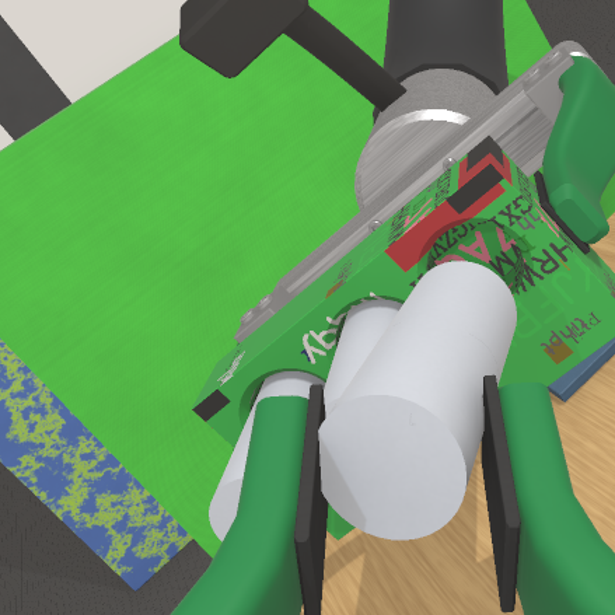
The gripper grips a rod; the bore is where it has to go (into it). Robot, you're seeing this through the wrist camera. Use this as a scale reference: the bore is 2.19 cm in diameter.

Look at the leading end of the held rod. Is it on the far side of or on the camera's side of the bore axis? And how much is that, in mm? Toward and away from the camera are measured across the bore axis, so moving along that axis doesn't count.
camera's side, 8.5 mm
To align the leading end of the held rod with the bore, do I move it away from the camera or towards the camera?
away
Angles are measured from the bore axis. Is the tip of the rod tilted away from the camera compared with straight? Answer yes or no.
yes
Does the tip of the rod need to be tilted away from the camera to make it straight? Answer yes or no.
no
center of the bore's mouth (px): (475, 272)
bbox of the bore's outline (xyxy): [426, 226, 524, 316]
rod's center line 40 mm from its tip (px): (404, 434)
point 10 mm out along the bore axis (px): (475, 293)
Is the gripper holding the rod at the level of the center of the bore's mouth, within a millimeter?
no
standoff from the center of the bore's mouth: 33.6 mm
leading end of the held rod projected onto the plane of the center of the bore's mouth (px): (465, 236)
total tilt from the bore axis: 12°
